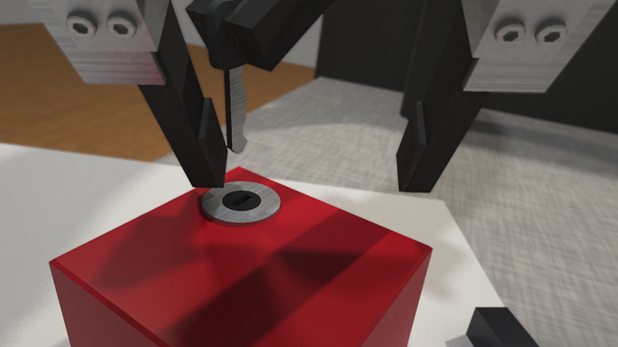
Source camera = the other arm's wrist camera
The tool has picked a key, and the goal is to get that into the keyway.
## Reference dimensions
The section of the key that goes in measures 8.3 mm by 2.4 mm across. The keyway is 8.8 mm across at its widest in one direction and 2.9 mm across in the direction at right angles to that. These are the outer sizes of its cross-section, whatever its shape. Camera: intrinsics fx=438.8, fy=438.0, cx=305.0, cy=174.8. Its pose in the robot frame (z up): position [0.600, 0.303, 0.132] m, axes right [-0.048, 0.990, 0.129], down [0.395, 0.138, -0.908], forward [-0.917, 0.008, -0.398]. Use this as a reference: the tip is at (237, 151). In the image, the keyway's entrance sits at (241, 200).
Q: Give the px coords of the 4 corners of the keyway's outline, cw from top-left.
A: (230, 203), (246, 194), (252, 197), (236, 206)
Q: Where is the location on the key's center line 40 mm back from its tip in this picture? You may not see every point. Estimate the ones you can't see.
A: (234, 33)
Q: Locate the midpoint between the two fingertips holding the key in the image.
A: (227, 40)
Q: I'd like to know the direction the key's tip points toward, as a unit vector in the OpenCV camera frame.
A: [-0.05, 0.86, 0.50]
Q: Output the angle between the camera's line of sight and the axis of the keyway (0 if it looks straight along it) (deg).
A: 58.0 degrees
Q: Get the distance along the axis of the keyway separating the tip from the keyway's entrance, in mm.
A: 20 mm
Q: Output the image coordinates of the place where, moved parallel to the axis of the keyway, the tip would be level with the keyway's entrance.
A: (237, 200)
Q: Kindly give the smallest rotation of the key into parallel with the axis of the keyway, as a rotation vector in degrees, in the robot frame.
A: [-1, -2, 0]
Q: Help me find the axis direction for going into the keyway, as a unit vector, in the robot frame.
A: [-0.09, 0.05, -0.99]
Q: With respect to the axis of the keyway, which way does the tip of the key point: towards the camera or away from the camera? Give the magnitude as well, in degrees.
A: Away, 1.7 degrees
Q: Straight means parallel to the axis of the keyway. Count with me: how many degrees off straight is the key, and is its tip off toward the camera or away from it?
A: 1.7 degrees, away from the camera.
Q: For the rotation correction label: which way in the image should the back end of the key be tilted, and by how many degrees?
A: Right, 1.5°
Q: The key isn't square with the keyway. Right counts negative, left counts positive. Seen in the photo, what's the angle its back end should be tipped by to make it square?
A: -1.5°
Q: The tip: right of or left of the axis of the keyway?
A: Left
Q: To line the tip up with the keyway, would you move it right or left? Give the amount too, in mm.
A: Right, 1 mm
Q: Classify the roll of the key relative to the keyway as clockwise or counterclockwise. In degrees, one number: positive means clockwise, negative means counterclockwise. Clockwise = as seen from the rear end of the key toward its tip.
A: -2.9
